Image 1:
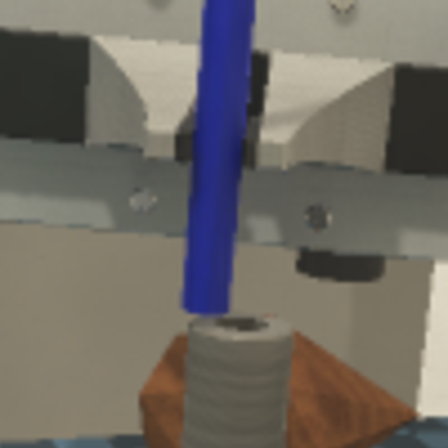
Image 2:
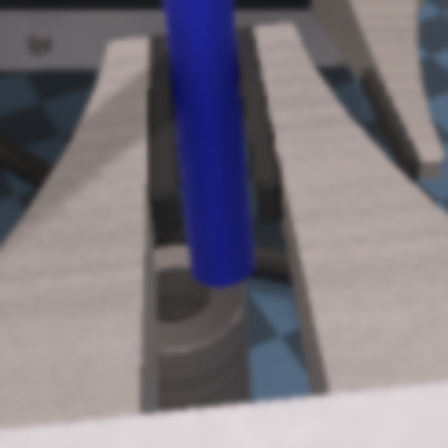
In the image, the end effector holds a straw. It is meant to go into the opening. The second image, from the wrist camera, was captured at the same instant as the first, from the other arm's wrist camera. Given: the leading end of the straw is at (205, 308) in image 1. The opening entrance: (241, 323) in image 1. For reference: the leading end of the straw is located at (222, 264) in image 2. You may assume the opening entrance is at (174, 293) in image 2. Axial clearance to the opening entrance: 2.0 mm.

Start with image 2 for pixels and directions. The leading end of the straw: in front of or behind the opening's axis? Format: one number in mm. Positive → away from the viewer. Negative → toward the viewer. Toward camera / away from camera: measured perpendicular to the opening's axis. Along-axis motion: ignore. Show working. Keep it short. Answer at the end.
Image 2: lower end at (222, 264), opening at (174, 293)
Image 1: lower end at (205, 308), opening at (241, 323)
Let g be the gap along the axis, d the offset away from image 2's camera, and s the offset to the right in image 2
s ≈ 5.1 mm
In image 2 it looks 2.2 mm out along the axis: 0.74 g + 0.67 d - 0.02 s = 2.2
In image 1 it looks 1.7 mm out along the axis: 0.97 g - 0.24 d = 1.7
Solving: g = 2.0 mm, d = 1.2 mm
Answer: 1.2
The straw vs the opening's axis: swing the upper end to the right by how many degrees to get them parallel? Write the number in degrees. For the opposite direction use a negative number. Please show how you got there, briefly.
Lower end at (222, 264)
20 mm back along its center line: (206, 92)
If it were straight, that would be at (210, 96)
The difference has a component of 4.0 px to the left
At about 10.29 px/mm, that's 4.0 / 10.29 = 0.4 mm
Its upper end leans asin(0.4 / 20) = 1° that way, so its lower end points to the right
Answer: 1
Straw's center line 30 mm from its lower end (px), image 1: (223, 84)
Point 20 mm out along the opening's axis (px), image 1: (251, 178)
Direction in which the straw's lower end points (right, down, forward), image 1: [-0.08, 0.95, 0.31]
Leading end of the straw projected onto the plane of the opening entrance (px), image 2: (223, 280)
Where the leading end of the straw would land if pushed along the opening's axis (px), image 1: (204, 323)
